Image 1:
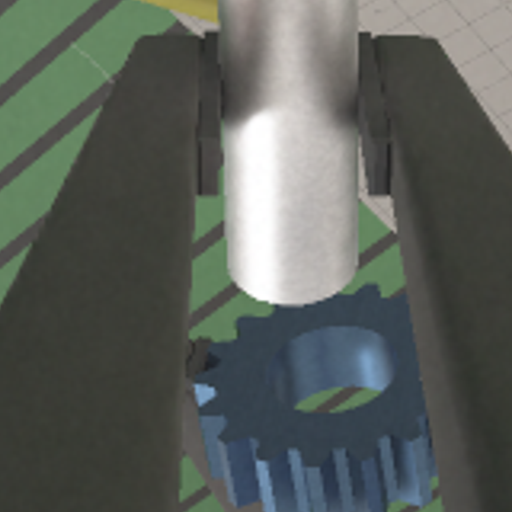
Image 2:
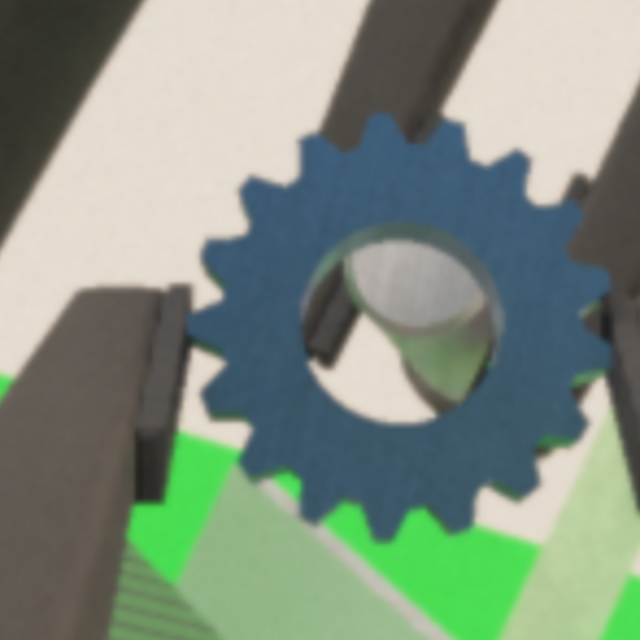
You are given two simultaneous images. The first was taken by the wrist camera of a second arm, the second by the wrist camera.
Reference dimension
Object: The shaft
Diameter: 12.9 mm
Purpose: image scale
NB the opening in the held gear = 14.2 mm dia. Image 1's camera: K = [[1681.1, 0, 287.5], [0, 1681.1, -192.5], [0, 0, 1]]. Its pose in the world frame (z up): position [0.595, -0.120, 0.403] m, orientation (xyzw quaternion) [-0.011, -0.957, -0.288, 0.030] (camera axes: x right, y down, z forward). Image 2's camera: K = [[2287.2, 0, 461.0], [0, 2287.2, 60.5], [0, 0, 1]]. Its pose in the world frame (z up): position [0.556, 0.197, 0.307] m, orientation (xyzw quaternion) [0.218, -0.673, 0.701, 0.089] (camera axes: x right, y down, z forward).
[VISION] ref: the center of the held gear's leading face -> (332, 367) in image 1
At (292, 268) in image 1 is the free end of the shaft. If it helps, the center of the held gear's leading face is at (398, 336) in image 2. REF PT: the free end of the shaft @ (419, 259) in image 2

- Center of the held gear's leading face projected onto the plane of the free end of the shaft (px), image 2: (425, 366)
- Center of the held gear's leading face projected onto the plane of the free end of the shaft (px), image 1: (331, 218)
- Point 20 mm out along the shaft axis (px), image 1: (295, 426)
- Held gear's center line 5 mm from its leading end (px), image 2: (400, 327)
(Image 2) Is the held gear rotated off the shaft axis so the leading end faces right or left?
Left
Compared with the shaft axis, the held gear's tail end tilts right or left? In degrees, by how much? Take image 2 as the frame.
8.3° right
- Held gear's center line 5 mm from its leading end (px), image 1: (338, 405)
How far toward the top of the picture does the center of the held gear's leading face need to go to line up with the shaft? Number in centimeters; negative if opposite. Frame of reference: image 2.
+0.9
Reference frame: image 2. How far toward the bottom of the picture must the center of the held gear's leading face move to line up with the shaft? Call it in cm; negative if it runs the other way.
-0.9
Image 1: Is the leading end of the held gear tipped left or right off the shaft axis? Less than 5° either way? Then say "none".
Left
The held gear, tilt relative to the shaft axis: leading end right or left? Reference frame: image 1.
Left
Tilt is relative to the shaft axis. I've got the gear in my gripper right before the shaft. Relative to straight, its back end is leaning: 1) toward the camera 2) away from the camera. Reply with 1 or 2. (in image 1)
1
